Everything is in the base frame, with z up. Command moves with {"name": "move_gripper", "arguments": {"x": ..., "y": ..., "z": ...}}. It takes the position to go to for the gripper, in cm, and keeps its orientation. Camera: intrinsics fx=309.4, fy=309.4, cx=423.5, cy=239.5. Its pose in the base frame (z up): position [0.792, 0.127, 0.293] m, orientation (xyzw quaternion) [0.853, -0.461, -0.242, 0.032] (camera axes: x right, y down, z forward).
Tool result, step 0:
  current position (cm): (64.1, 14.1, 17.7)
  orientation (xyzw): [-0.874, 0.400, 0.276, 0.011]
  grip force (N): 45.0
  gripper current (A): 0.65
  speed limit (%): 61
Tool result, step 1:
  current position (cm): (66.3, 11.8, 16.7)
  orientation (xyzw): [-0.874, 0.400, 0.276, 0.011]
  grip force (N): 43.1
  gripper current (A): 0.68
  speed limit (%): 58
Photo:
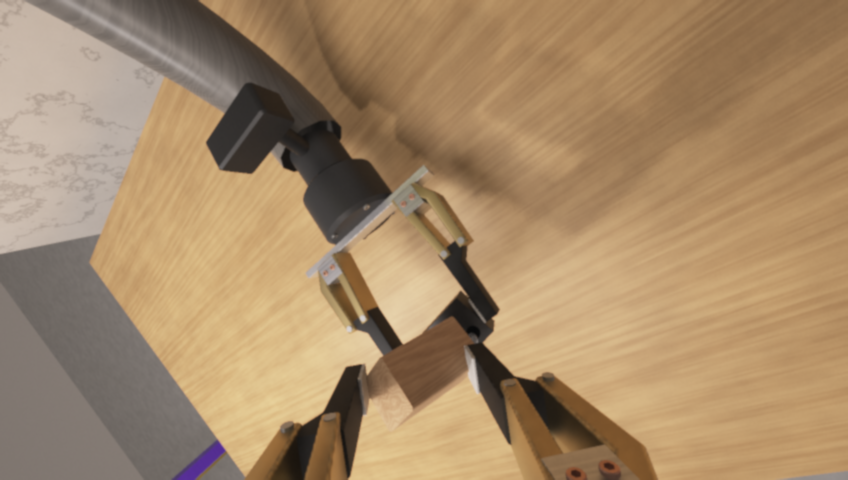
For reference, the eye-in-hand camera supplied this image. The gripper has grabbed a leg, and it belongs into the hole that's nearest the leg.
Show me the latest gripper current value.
0.68 A
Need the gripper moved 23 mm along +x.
{"name": "move_gripper", "arguments": {"x": 68.6, "y": 11.8, "z": 16.7}}
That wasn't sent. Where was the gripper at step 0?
(64.1, 14.1, 17.7)
